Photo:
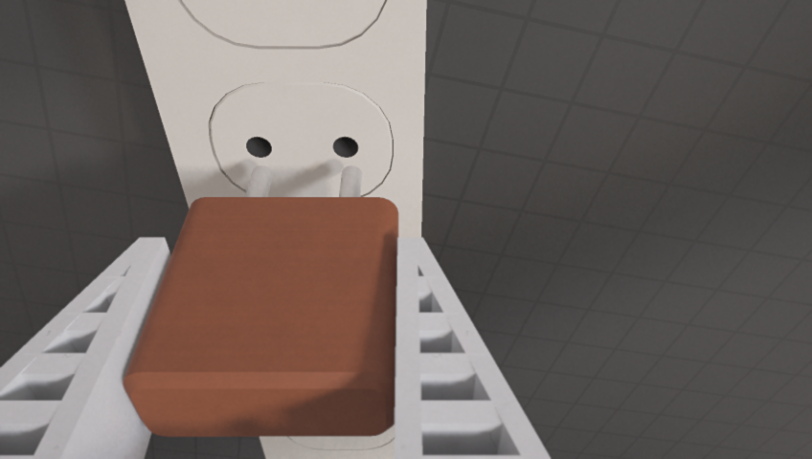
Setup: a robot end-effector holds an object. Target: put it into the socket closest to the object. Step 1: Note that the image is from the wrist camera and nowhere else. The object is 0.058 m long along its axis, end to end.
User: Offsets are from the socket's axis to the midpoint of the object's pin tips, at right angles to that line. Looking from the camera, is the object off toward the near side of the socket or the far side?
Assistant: Far side
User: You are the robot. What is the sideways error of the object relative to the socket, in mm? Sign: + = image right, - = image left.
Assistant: +2.1 mm
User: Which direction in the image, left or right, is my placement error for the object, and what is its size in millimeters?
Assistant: Right, 2.1 mm
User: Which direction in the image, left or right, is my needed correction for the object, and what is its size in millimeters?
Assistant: Left, 2.1 mm
